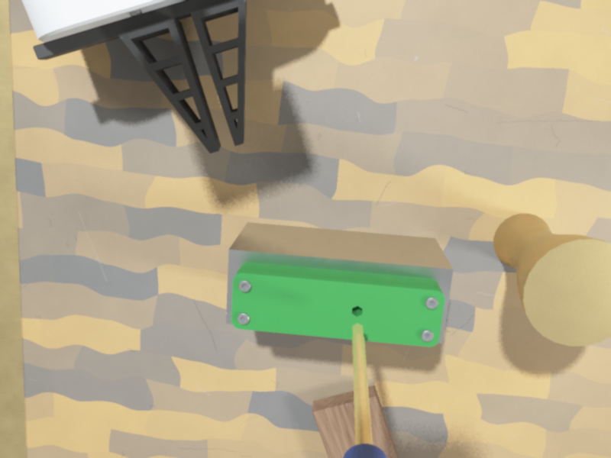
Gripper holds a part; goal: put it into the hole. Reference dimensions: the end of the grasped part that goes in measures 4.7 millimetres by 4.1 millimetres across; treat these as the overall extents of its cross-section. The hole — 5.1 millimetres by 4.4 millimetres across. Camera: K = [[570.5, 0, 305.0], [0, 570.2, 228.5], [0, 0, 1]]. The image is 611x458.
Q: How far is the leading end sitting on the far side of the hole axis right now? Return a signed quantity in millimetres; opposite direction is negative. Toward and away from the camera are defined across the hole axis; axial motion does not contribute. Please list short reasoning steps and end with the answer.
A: Leading end at [357, 328], hole at [357, 311]
Gap along the axis ≈ 15.0 mm
Pushed straight in, it lands at [356, 313]
Its miss has a component of 2.3 px away from the camera
Scale that way ≈ 2.17 px/mm
Offset = 2.3 / 2.17 = 1.1 mm
Final answer: 1.1

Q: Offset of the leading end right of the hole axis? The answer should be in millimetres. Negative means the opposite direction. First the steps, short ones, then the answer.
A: Leading end at [357, 328], hole at [357, 311]
Gap along the axis ≈ 15.0 mm
Pushed straight in, it lands at [356, 313]
Its miss has a component of 0.4 px left
Scale that way ≈ 2.33 px/mm
Offset = 0.4 / 2.33 = 0.2 mm
Final answer: -0.2

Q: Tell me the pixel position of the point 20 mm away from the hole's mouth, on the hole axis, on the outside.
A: [358, 330]
